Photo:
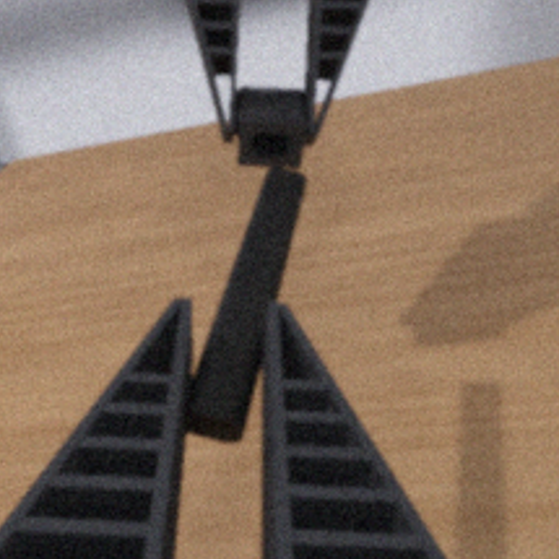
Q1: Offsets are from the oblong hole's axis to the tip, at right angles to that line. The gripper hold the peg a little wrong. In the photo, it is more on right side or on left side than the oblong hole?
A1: Right side
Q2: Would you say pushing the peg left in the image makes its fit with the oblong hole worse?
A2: No
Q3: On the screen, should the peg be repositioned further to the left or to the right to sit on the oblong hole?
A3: It should be repositioned further to the left.
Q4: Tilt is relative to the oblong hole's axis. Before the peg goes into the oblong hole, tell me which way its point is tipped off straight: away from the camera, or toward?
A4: Away
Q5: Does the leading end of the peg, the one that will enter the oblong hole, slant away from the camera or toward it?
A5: away
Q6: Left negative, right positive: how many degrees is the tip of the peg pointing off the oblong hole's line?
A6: 10°
